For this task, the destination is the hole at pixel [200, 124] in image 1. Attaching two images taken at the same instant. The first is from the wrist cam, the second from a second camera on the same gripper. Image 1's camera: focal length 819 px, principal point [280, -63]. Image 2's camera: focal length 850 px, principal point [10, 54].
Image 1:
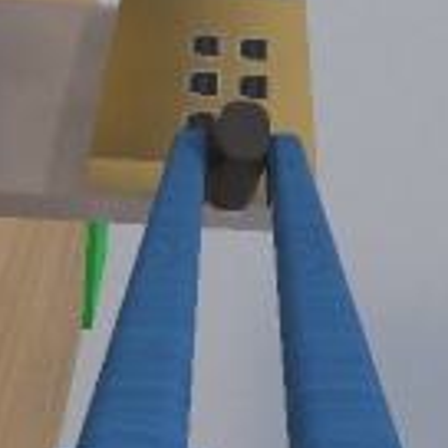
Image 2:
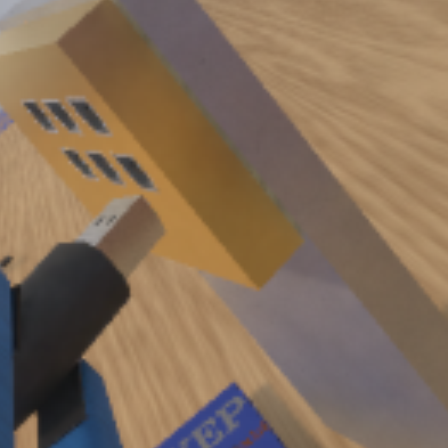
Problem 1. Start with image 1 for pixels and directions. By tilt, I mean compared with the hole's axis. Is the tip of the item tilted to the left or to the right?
The tip is tilted to the left.
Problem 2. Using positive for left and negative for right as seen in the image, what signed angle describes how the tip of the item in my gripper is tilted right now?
3°
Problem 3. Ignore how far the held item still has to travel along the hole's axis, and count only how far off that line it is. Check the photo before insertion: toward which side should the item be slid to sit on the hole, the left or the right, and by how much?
The left, 8 mm
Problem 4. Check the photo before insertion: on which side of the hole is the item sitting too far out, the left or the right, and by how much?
The right, 8 mm
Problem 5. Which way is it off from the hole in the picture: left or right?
Right
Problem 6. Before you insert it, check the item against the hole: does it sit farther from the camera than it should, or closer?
Closer
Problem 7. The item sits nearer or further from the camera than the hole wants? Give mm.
Nearer, 32 mm.
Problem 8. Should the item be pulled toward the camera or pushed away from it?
pushed
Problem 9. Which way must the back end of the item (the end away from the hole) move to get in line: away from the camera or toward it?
Away from the camera
